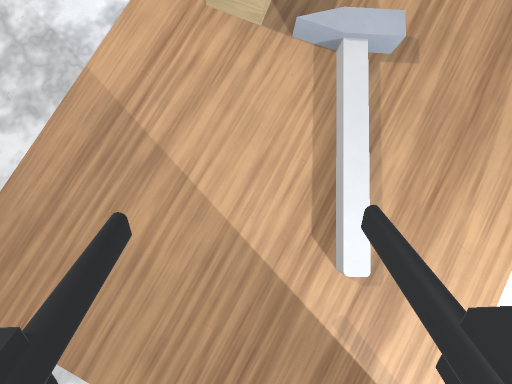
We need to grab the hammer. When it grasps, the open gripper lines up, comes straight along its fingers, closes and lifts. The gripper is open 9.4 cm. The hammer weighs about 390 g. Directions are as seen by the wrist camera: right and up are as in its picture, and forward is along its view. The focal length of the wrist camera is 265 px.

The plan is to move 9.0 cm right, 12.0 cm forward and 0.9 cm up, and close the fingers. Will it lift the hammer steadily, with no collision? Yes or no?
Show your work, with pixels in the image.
Open fingertips: [302, 196] and [410, 193]
Their height above the table: 0.8 cm
Way in: clear.
The fingers overlap it by 1.7 cm from their tips.
Width at the pads: 2.1 cm
Once gripped, the pads press on it head-on.
Weight: about 390 g
Center of mass: [356, 45]
That's more twist than the pads can resist.
Answer: No

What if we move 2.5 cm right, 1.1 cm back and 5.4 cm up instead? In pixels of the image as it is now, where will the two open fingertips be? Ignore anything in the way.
[185, 77] and [438, 74]

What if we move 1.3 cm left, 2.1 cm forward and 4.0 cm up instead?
[124, 136] and [317, 132]

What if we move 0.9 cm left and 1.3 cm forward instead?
[124, 220] and [329, 213]

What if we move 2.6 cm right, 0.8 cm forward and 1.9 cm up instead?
[199, 177] and [411, 171]

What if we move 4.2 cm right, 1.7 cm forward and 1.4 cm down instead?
[237, 248] and [434, 241]

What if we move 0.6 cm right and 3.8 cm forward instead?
[175, 215] and [345, 210]

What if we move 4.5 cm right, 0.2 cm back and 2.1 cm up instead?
[241, 171] and [472, 165]
